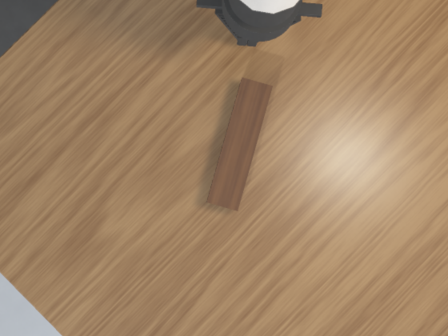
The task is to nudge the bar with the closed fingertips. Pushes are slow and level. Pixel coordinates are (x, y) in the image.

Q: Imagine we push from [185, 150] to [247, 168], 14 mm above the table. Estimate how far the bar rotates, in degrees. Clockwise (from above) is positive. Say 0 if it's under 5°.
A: -34
